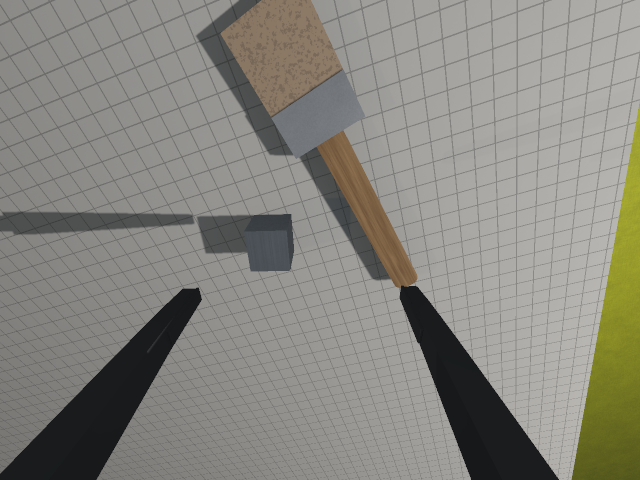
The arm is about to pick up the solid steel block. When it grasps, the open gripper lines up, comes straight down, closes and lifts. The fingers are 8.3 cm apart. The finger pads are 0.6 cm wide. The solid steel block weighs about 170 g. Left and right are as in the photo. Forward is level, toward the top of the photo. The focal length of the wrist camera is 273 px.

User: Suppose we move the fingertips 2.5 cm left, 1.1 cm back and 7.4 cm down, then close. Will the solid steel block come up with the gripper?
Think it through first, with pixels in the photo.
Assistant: Open fingertips: (210, 239) and (332, 237)
Their height above the table: 1.4 cm
Way in: clear.
The fingers overlap it by 1.4 cm from their tips.
Width at the pads: 2.5 cm
Once gripped, the pads press on it head-on.
Weight: about 170 g
Center of mass: (271, 241), 0.3 cm horizontally from the middle of where it's gripped
The pads can hold that.
Answer: Yes

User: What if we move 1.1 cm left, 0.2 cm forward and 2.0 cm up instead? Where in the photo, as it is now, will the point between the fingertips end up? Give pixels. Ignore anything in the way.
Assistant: (264, 323)

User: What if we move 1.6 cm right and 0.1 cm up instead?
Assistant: (339, 293)
